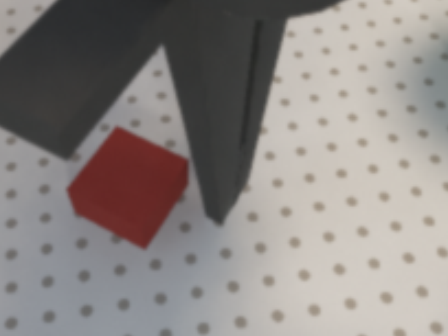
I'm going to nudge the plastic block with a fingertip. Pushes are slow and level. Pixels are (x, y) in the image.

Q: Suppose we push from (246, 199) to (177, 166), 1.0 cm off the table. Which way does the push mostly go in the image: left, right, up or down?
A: left

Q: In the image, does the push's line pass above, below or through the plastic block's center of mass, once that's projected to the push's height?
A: Above it

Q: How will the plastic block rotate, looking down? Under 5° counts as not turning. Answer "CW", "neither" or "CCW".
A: CCW
